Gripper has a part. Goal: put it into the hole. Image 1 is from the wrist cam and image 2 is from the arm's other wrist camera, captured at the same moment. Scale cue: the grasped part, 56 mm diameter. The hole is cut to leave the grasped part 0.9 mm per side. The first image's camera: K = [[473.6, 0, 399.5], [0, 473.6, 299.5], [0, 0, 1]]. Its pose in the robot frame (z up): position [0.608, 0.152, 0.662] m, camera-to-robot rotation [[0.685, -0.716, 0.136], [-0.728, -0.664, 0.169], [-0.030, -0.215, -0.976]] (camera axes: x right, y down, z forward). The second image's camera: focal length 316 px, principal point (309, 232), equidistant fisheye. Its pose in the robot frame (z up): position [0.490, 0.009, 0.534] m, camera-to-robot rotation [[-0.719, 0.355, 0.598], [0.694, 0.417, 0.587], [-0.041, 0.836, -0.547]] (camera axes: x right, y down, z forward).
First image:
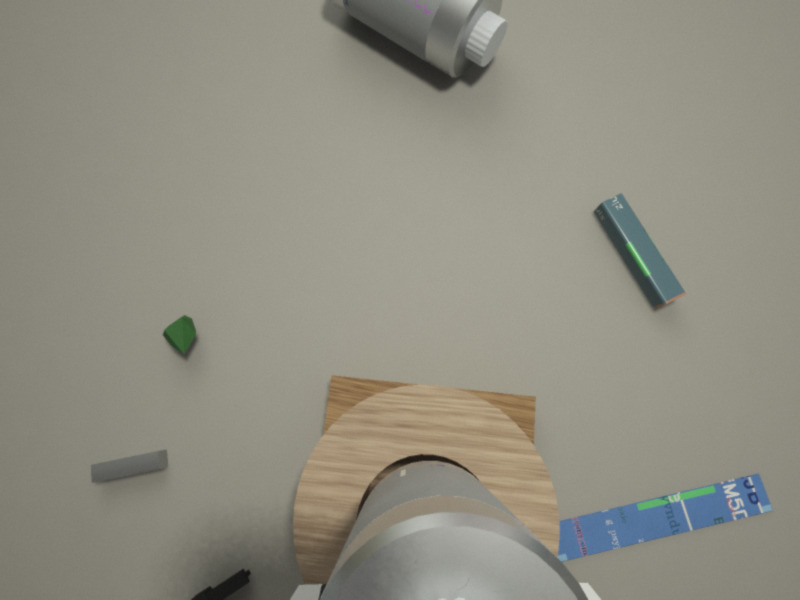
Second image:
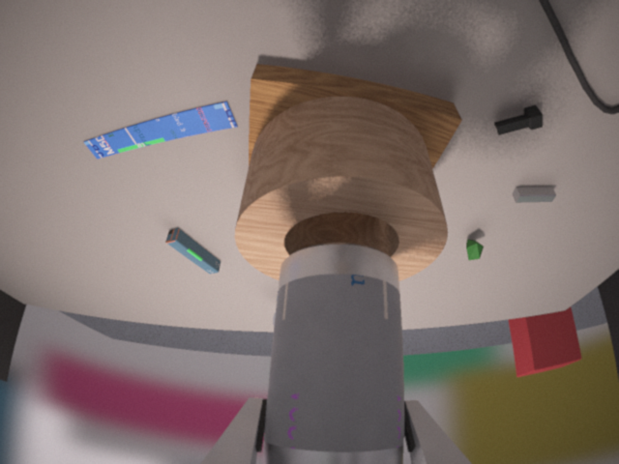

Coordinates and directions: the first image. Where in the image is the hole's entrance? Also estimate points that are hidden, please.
(426, 528)
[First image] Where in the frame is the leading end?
(430, 537)
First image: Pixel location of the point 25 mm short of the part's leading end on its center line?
(434, 557)
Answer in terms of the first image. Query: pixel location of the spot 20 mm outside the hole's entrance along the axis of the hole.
(427, 542)
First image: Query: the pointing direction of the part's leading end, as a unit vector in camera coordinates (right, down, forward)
[0.02, 0.23, 0.97]
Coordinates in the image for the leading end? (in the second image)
(339, 270)
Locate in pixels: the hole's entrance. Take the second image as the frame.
(341, 246)
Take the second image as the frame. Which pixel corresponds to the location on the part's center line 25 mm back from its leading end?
(338, 320)
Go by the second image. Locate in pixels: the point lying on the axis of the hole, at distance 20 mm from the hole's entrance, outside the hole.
(341, 283)
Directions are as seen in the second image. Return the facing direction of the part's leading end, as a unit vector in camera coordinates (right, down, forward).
[0.06, -0.84, 0.54]
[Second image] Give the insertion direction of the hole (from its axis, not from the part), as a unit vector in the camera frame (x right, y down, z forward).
[0.04, -0.84, 0.55]
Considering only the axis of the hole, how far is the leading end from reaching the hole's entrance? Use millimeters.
13 mm
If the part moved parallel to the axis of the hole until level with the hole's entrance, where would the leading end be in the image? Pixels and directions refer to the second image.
(339, 246)
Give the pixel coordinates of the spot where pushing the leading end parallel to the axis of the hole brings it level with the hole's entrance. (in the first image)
(429, 528)
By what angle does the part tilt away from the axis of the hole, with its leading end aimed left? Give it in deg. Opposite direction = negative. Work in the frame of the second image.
-1
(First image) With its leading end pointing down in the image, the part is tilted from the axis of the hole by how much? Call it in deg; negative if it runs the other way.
+1
